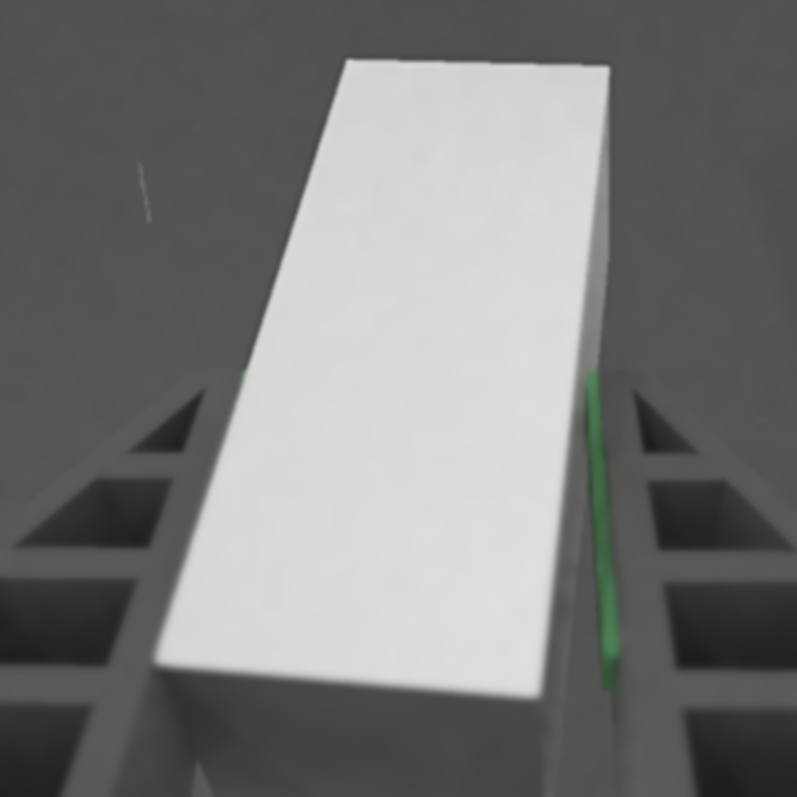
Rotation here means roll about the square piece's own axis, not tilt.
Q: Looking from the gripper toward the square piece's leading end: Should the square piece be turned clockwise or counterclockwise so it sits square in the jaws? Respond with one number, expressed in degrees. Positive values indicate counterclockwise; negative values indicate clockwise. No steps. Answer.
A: -3.0
